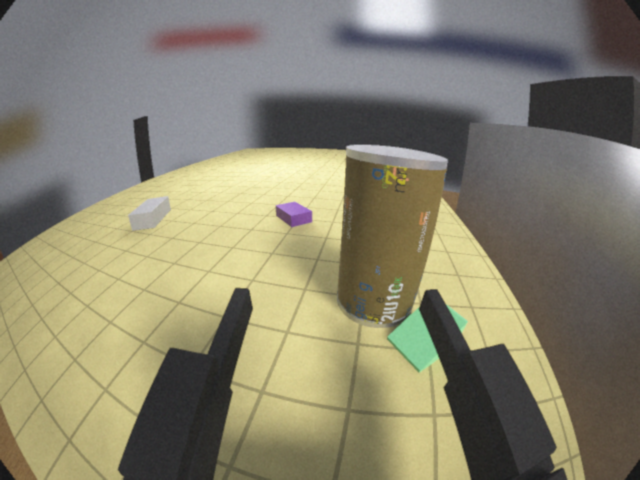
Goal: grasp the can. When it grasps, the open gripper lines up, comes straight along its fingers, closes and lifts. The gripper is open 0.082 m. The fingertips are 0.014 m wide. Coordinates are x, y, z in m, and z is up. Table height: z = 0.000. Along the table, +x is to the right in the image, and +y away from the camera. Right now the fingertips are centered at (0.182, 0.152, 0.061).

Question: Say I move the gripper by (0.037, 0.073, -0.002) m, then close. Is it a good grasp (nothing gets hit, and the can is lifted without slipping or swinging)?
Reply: Yes
